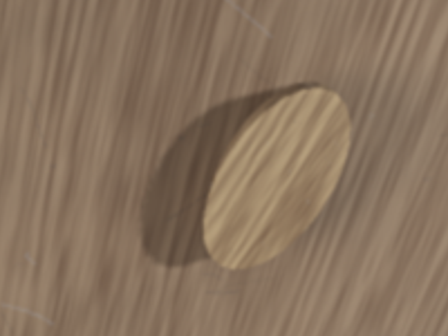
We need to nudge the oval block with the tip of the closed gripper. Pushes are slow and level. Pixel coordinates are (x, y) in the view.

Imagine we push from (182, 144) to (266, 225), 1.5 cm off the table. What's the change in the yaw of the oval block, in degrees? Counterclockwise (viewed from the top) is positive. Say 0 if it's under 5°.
52
